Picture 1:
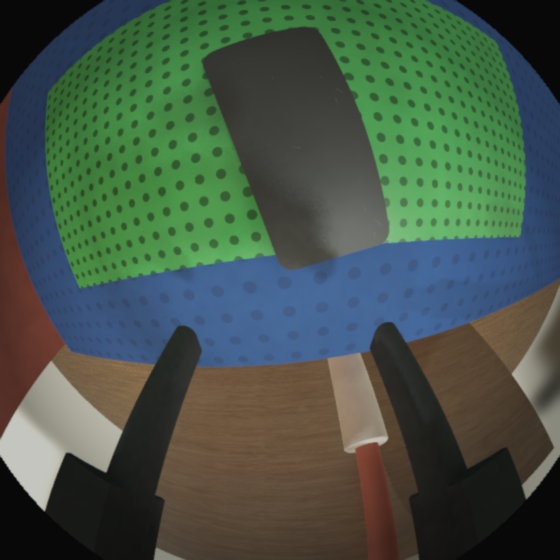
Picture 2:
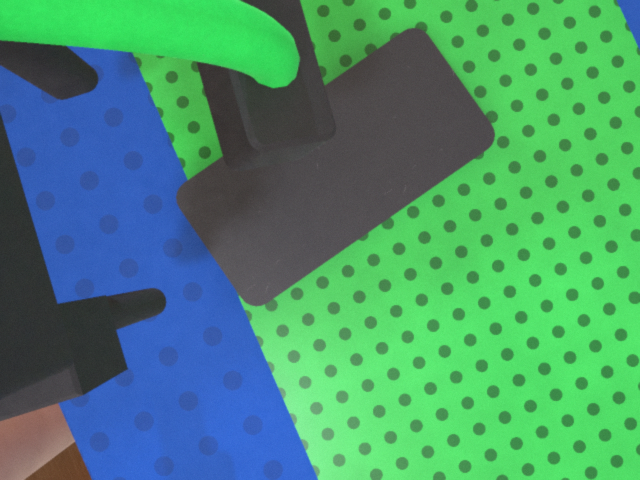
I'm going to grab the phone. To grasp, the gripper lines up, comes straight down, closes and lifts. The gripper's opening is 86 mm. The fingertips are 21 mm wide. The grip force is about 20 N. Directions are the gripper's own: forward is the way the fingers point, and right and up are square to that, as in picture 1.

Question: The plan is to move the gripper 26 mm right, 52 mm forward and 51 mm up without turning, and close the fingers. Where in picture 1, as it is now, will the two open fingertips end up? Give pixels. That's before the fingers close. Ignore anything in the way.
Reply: (254, 214) and (390, 217)

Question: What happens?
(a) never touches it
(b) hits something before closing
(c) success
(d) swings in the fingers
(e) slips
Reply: c

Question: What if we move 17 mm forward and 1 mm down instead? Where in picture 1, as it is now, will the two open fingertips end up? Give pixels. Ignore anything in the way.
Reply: (209, 322) and (361, 320)
